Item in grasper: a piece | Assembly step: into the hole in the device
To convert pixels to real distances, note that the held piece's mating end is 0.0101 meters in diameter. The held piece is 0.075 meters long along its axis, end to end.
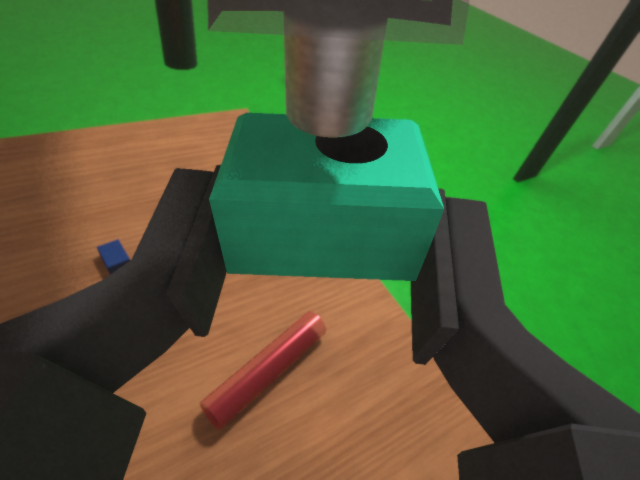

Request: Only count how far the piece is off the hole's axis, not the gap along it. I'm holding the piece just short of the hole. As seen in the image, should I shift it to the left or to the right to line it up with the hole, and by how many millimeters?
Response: To the right, 3 mm

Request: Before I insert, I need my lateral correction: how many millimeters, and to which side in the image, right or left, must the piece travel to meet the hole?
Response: 3 mm, right

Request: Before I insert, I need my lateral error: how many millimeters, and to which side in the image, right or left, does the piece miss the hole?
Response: 3 mm, left

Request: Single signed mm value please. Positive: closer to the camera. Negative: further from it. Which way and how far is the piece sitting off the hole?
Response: 6

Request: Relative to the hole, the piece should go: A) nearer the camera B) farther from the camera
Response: B
